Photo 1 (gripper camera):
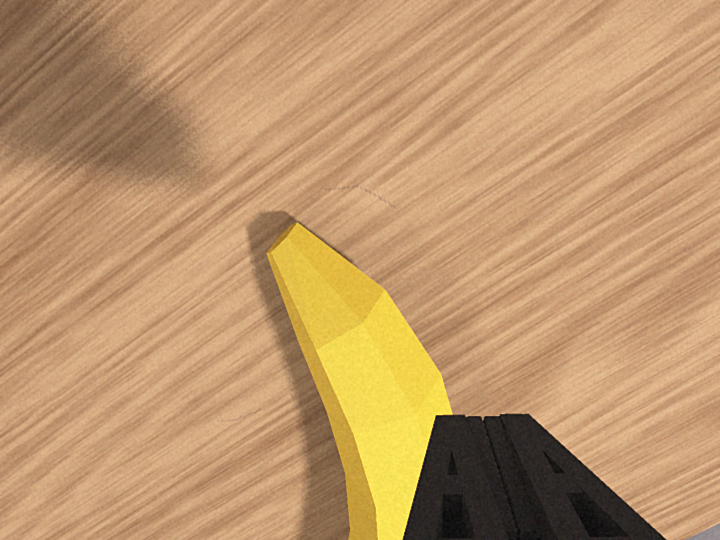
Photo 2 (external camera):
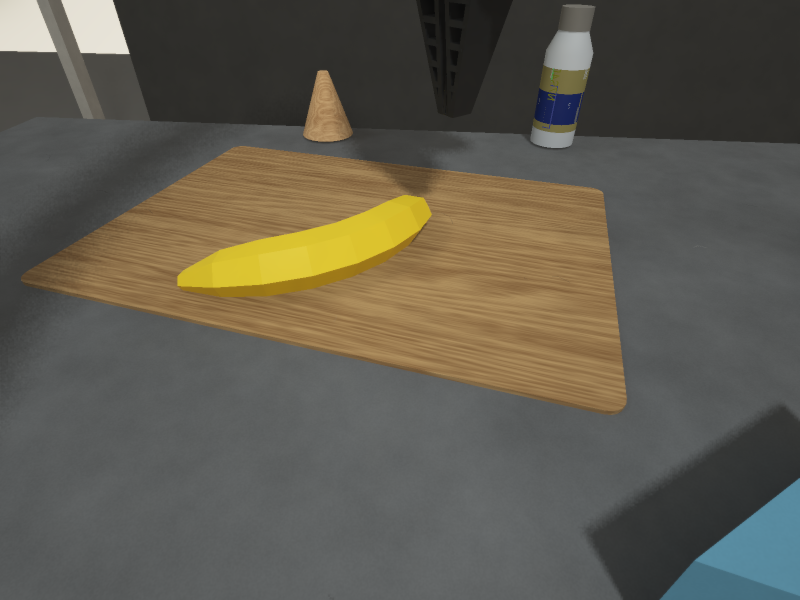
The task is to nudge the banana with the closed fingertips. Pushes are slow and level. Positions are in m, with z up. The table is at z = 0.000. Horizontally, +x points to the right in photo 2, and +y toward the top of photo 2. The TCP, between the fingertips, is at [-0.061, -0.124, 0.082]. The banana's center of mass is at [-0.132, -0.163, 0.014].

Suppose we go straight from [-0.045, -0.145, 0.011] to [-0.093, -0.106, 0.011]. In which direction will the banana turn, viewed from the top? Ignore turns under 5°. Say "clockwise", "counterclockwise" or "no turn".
counterclockwise
